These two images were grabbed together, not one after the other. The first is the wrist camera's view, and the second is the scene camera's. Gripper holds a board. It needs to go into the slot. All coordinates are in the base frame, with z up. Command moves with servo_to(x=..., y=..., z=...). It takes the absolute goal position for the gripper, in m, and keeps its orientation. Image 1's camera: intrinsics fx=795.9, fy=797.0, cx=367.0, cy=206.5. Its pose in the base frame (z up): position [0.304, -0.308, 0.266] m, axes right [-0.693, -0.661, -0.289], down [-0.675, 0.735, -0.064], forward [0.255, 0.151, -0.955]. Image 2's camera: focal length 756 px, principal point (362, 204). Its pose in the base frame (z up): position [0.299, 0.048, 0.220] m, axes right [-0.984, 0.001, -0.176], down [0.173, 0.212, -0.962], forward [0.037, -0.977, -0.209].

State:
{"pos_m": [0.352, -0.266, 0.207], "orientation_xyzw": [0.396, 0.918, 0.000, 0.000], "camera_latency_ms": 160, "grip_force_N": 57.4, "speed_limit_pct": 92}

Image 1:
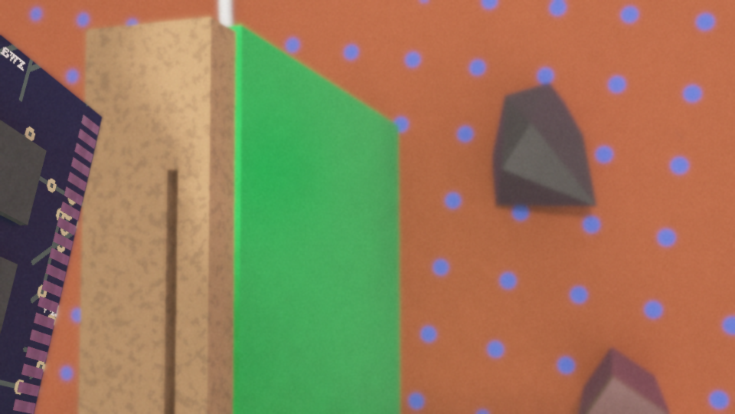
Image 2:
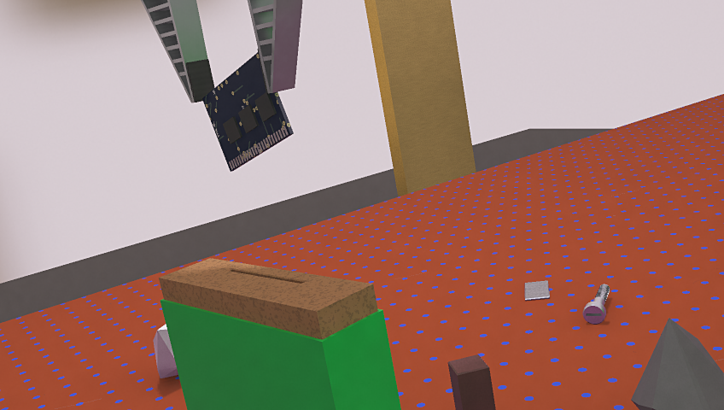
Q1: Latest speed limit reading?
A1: 92%

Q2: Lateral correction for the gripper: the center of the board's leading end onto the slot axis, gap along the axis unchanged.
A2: servo_to(x=0.359, y=-0.255, z=0.207)

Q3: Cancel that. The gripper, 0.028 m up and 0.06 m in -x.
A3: servo_to(x=0.292, y=-0.266, z=0.235)
